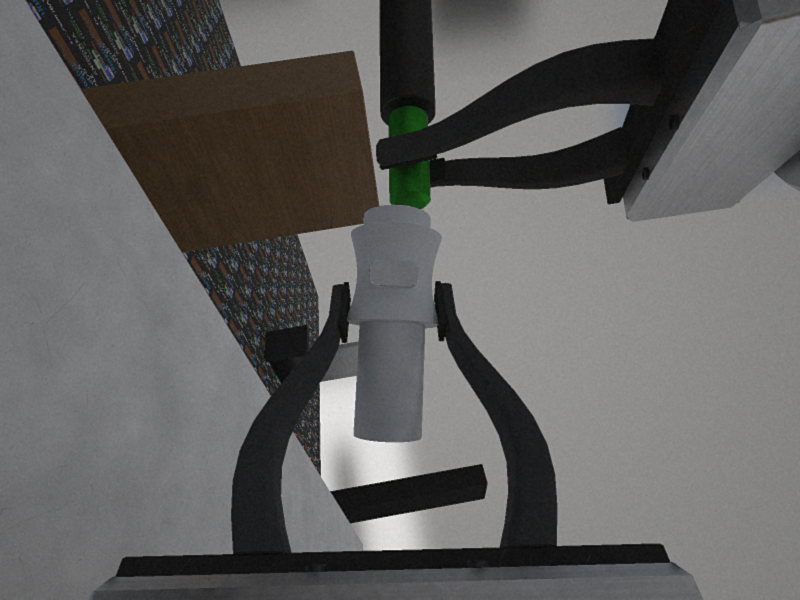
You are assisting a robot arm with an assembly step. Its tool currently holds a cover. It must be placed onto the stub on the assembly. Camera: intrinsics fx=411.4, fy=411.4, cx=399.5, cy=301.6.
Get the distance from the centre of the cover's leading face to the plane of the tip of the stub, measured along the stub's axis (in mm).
5.5
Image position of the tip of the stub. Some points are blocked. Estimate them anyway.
(410, 205)
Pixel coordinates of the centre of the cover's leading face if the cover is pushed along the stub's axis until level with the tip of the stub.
(397, 204)
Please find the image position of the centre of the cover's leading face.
(397, 217)
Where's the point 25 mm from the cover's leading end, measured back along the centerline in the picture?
(394, 277)
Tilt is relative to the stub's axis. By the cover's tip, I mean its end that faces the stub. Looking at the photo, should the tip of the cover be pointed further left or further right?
It should be pointed further left.
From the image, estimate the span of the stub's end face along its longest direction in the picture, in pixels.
32
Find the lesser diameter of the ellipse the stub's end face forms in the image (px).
13
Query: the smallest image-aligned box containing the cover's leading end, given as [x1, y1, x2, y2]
[363, 204, 430, 228]
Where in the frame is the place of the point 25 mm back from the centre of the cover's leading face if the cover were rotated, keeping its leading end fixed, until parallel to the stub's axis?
(398, 276)
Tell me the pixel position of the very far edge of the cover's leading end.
(398, 228)
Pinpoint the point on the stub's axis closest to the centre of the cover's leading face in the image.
(410, 217)
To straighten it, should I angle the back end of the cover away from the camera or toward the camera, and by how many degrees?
Toward the camera, 3 degrees
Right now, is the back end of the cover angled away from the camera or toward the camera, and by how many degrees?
Away from the camera, 3 degrees
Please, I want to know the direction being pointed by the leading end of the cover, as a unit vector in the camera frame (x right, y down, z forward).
[0.04, -0.99, 0.15]
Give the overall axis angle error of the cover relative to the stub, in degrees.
4
